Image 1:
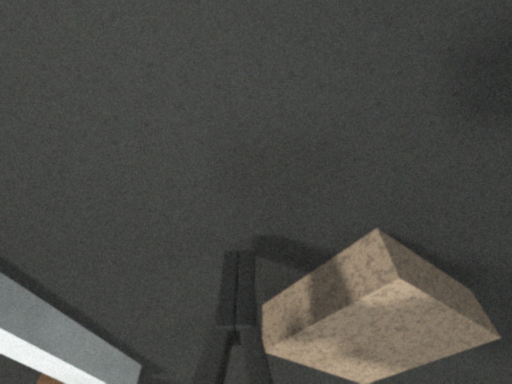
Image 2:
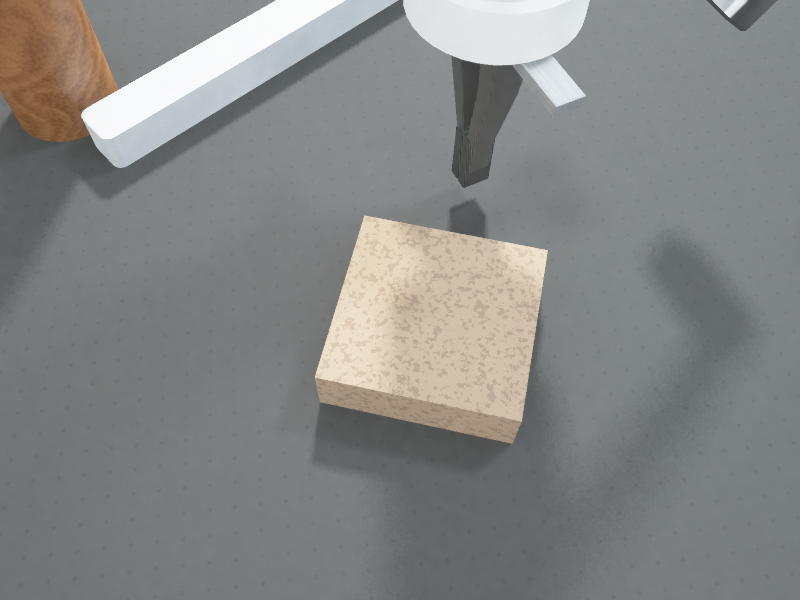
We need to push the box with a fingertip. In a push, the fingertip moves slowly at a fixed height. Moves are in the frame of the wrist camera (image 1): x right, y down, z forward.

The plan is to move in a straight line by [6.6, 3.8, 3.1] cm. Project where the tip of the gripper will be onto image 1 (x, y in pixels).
[367, 318]

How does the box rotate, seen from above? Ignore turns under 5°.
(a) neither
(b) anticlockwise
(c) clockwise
a
